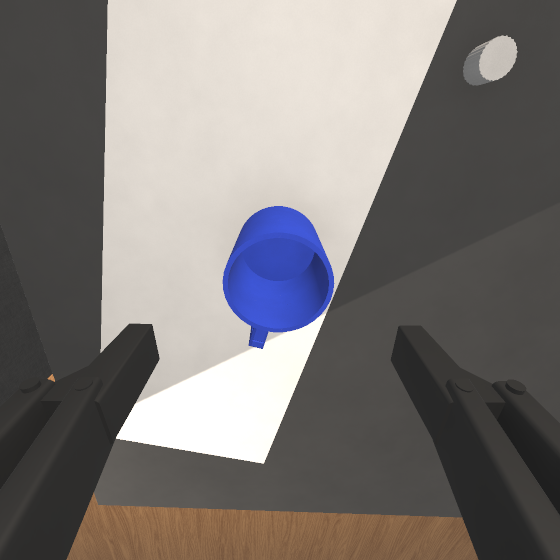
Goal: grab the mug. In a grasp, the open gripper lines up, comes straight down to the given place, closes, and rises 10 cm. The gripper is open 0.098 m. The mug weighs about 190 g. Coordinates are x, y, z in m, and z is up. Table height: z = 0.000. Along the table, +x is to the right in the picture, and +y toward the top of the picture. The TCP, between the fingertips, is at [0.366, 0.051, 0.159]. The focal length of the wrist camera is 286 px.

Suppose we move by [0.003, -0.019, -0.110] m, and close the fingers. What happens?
It's held firmly, and lifts cleanly.

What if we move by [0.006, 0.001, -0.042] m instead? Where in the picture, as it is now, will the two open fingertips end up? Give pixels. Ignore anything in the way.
[196, 293] and [377, 294]

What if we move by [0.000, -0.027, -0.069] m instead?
[203, 309] and [349, 310]

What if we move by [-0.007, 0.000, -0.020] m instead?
[158, 315] and [364, 317]

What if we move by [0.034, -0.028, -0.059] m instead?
[253, 319] and [405, 320]
